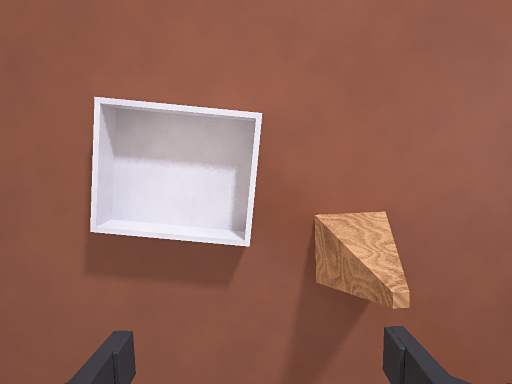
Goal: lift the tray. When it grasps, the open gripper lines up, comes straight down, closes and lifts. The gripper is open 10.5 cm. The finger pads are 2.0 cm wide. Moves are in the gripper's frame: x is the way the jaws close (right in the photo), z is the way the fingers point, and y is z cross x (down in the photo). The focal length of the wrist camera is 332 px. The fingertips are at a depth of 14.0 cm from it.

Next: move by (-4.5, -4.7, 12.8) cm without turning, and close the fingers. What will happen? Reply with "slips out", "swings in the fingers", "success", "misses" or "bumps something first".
success

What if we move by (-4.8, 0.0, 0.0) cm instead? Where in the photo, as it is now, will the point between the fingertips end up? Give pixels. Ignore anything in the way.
(146, 352)

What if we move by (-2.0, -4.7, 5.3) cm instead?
(221, 216)

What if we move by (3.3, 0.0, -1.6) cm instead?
(348, 374)

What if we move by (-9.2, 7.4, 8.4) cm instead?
(128, 377)

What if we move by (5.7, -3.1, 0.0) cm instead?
(395, 277)

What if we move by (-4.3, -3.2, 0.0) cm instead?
(153, 279)

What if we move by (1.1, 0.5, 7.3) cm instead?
(275, 288)

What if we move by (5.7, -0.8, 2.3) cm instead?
(375, 305)
